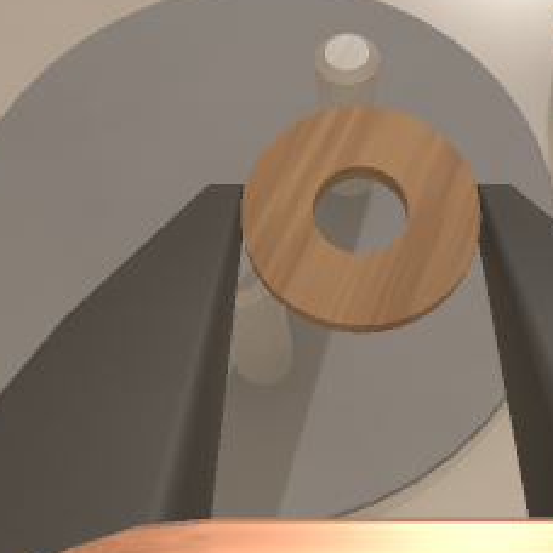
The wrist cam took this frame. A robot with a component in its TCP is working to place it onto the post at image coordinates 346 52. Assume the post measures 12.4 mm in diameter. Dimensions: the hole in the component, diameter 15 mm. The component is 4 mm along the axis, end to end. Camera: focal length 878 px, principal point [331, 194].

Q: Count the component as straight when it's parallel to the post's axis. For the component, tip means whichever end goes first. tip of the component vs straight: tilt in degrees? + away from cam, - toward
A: +3.2°
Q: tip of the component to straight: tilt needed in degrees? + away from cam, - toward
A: -3.2°
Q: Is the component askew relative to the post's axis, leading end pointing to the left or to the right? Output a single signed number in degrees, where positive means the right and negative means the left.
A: -1.6
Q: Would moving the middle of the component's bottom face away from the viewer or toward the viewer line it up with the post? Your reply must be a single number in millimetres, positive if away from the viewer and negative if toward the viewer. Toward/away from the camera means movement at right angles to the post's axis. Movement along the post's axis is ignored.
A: 39.9
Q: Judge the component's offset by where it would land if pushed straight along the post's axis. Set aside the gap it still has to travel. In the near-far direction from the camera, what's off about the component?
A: It's too near the camera.
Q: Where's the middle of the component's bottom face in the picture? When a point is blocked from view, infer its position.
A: [359, 220]
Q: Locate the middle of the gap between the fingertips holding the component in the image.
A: [359, 197]
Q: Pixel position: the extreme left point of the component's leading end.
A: [243, 220]
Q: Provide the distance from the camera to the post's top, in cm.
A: 16.9 cm
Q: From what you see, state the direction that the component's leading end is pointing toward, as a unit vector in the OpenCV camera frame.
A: [0.00, 0.43, 0.90]
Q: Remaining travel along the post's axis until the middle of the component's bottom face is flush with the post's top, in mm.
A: 8.0 mm
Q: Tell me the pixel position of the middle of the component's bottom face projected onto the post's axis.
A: [346, 24]
